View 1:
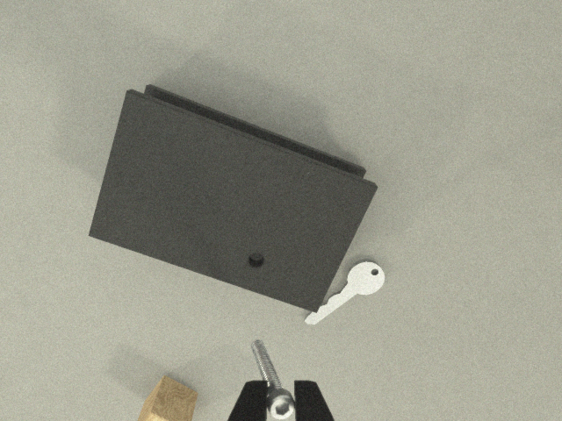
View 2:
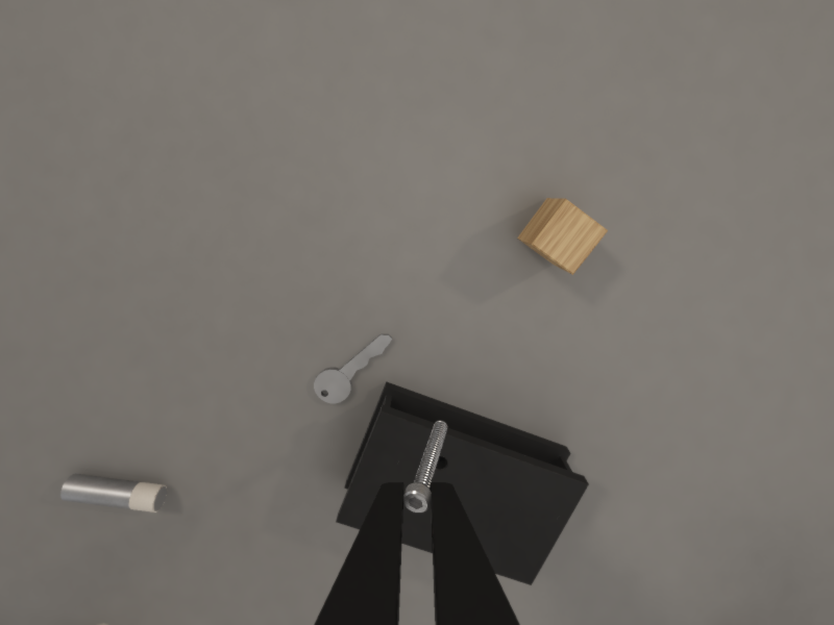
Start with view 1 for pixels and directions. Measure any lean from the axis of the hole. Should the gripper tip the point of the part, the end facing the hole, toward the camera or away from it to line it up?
Toward the camera
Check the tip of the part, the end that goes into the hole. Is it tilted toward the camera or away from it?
Away from it
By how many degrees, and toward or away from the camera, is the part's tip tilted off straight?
9 degrees, away from the camera.
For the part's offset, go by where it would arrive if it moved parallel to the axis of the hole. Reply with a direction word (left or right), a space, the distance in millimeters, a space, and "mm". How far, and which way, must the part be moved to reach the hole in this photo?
left 4.0 mm
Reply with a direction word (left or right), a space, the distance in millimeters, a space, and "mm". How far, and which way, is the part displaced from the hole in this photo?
right 4.0 mm
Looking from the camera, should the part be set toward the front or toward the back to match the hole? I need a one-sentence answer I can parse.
It should be set toward the front.
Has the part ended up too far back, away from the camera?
Yes
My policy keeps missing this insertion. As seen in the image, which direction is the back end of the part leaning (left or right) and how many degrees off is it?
Right, 13 degrees
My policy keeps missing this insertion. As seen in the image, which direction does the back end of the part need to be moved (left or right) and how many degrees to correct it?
Left, 13 degrees
